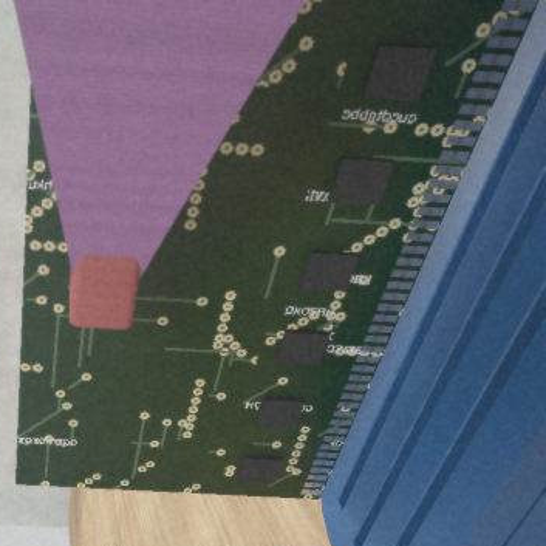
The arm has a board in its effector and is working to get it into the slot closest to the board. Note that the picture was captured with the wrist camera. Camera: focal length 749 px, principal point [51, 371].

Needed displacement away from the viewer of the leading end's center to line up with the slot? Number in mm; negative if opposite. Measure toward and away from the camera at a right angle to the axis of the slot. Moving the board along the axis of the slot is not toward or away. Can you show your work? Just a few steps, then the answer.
Leading end at [414, 278], slot at [443, 284]
Gap along the axis ≈ 3.6 mm
Pushed straight in, it lands at [438, 279]
Its miss has a component of 5.5 px away from the viewer
Scale that way ≈ 3.68 px/mm
Offset = 5.5 / 3.68 = 1.5 mm
=> -1.5

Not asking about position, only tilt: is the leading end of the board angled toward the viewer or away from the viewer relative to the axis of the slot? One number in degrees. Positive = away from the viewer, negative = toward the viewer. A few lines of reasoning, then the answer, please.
If it were straight, the board would be seen about 63° from end-on
It's seen about 63° from end-on
Its tail end leans 63 - 63 = 0°
=> 0
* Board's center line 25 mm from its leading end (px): [244, 268]
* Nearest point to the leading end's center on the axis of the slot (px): [419, 283]
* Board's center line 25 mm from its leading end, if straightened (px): [245, 269]
